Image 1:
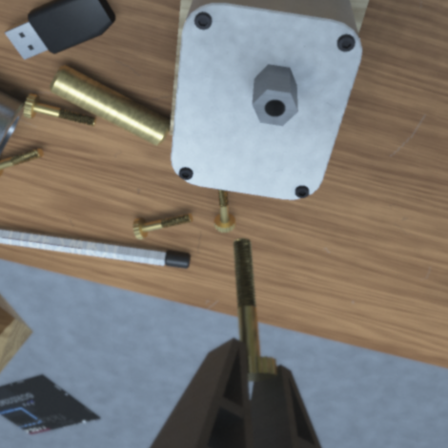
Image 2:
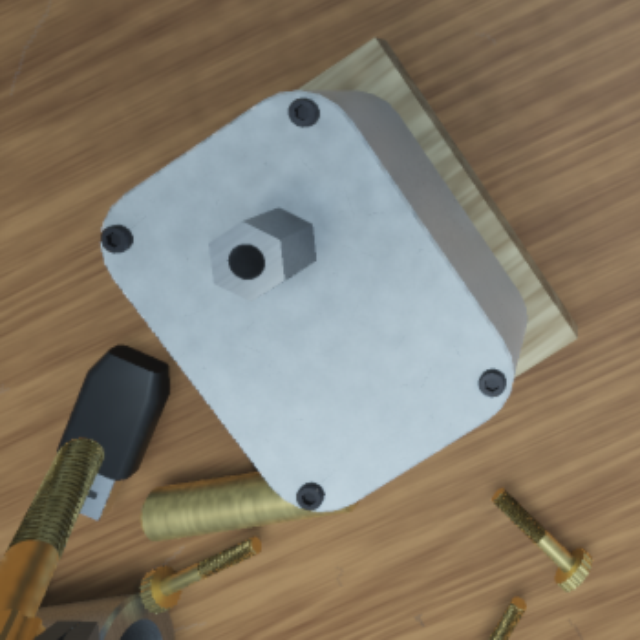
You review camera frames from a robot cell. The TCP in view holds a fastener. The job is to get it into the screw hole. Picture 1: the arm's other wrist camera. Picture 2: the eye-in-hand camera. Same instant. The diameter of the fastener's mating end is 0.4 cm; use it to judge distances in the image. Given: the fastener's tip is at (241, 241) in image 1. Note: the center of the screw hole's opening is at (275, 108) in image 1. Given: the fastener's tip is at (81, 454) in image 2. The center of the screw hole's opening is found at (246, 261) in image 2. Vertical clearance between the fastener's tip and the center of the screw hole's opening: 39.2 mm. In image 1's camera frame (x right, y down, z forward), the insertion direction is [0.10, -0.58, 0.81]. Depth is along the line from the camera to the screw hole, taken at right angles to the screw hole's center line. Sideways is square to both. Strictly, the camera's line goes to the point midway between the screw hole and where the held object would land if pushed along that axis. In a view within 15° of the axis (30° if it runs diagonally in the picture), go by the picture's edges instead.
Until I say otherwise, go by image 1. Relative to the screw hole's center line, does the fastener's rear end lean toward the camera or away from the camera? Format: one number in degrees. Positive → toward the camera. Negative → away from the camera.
-19.6
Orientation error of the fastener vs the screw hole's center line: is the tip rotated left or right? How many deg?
left, 7.8°
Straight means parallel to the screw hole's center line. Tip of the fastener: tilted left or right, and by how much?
Left by 7.8°
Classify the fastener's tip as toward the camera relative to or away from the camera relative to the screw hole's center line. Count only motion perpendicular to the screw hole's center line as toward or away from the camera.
away
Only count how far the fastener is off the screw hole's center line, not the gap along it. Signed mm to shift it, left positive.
-6.2 mm
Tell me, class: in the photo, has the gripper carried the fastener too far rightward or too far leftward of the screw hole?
It has carried it too far leftward.
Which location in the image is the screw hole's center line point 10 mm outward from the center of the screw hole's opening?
(274, 130)
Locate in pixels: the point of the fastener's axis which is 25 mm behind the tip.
(251, 367)
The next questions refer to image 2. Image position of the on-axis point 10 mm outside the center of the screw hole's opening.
(213, 278)
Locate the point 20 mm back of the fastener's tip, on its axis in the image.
(3, 617)
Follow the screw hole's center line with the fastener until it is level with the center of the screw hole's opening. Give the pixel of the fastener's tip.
(255, 328)
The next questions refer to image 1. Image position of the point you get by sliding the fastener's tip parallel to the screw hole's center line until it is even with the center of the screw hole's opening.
(250, 132)
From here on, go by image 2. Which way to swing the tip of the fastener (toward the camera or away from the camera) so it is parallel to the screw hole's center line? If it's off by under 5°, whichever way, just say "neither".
toward
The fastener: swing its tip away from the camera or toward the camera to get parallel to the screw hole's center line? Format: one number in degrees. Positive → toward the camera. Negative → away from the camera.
11.3
